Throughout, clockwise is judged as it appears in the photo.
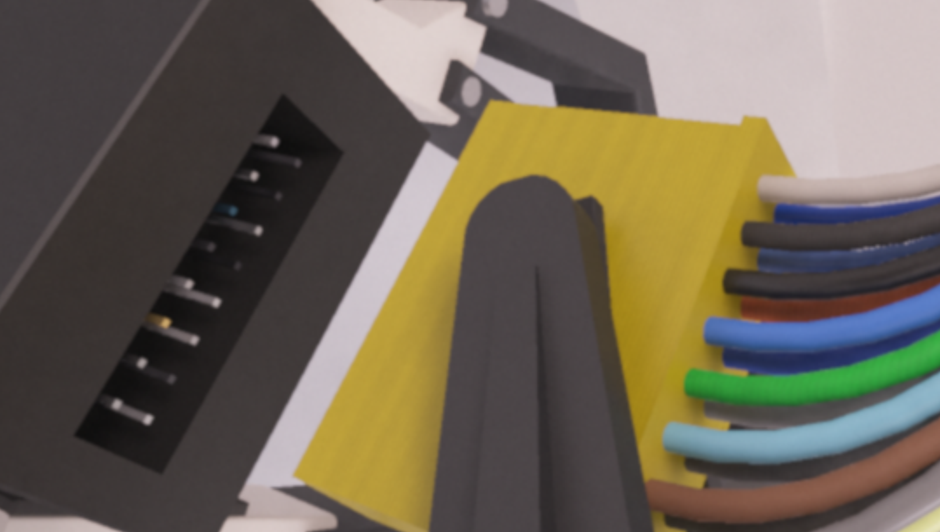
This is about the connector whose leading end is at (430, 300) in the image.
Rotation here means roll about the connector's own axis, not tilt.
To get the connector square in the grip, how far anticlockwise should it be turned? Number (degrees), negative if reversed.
4
